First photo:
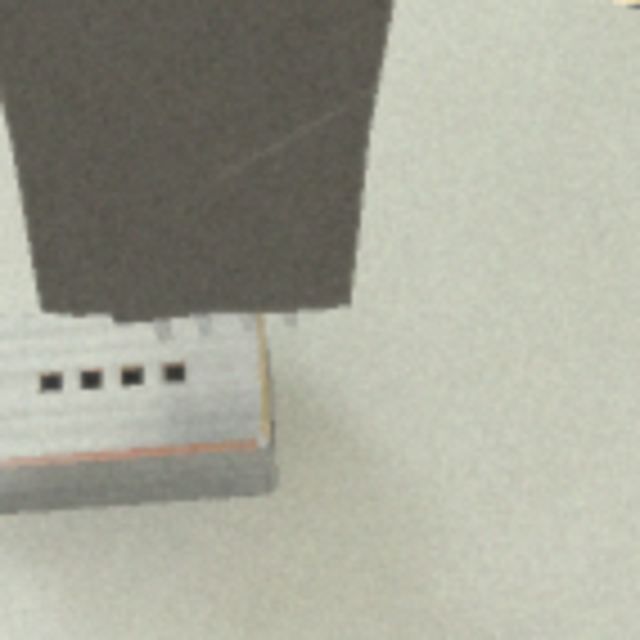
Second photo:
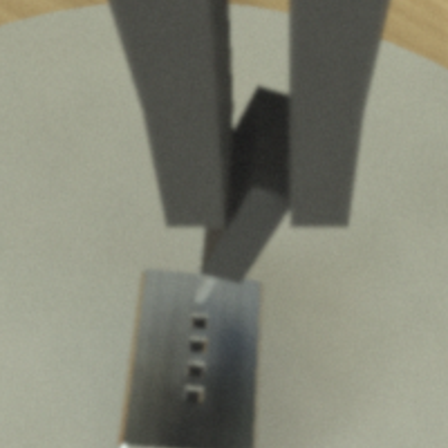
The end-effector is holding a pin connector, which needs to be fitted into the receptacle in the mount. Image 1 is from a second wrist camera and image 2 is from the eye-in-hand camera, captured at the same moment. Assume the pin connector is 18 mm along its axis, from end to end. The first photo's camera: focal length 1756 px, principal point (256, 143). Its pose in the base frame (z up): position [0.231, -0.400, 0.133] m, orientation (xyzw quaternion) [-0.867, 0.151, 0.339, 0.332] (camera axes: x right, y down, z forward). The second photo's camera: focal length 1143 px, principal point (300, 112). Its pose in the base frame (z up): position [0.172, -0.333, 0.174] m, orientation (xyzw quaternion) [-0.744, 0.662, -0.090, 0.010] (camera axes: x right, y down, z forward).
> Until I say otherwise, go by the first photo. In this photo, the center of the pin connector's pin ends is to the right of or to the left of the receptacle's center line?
Right

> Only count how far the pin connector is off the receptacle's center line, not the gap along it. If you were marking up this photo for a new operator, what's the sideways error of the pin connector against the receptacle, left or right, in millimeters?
Right, 7.5 mm

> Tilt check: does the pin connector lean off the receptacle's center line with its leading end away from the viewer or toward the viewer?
Away

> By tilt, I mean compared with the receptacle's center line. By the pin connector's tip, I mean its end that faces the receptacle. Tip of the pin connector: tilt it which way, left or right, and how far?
7° to the left

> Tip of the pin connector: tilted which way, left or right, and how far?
7° to the right

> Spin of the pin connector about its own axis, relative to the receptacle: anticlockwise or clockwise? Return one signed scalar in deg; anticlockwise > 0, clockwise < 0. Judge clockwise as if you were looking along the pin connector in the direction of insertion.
0

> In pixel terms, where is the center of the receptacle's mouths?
(111, 376)

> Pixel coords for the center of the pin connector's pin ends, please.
(228, 328)

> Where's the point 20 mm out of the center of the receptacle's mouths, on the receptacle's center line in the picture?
(58, 161)

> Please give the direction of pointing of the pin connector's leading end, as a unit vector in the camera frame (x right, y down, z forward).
[0.15, 0.49, 0.86]

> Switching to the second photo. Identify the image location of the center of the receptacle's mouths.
(196, 357)

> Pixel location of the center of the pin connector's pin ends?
(202, 262)

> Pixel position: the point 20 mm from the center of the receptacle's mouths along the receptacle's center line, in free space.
(223, 203)

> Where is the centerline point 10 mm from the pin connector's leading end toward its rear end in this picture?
(240, 199)

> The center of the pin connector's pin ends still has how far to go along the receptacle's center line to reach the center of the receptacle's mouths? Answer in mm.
3.6 mm

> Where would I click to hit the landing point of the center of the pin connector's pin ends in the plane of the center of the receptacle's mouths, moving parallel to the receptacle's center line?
(198, 287)

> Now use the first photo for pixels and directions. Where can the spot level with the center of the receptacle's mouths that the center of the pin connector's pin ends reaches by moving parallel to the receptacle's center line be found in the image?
(233, 362)

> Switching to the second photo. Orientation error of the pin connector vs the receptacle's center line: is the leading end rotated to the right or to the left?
Left
